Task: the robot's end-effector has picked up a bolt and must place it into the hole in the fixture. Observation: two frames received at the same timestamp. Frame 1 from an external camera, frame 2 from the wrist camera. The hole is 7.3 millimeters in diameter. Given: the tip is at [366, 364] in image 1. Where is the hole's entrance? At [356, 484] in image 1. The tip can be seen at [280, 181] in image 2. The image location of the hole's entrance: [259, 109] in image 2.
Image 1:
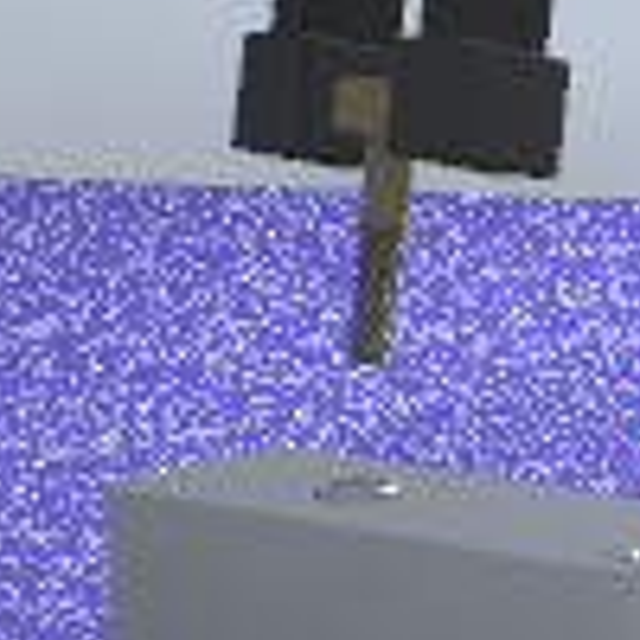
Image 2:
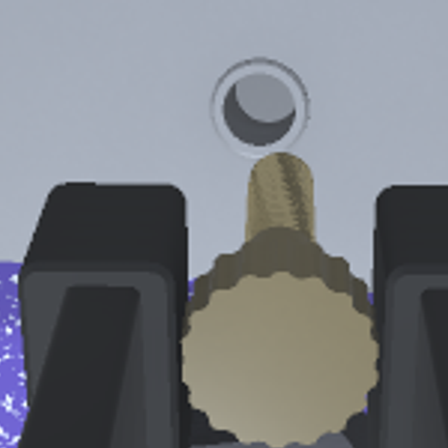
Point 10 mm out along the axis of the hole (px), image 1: [355, 399]
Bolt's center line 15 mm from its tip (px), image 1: [381, 238]
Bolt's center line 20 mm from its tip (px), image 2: [280, 278]
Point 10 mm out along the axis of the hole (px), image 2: [253, 122]
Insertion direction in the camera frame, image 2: [0.02, -0.23, 0.97]
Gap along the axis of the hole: 13 mm
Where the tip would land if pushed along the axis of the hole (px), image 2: [285, 159]
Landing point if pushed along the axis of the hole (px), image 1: [367, 475]
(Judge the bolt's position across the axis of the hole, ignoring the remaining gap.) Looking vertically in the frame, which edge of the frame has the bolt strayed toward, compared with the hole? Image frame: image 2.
The bottom edge
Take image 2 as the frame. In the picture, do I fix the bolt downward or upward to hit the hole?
Fix it upward in the picture.
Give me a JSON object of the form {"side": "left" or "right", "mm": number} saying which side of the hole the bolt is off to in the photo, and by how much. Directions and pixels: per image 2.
{"side": "right", "mm": 3}
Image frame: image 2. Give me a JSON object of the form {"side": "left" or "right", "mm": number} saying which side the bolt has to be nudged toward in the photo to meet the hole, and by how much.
{"side": "left", "mm": 3}
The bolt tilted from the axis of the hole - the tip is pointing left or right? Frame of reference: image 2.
Left
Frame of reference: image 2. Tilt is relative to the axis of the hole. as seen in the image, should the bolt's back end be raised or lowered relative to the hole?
it should be raised.
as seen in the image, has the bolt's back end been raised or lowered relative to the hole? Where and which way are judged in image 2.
it's been lowered.
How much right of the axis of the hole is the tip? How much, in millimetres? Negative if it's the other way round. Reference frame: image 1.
1
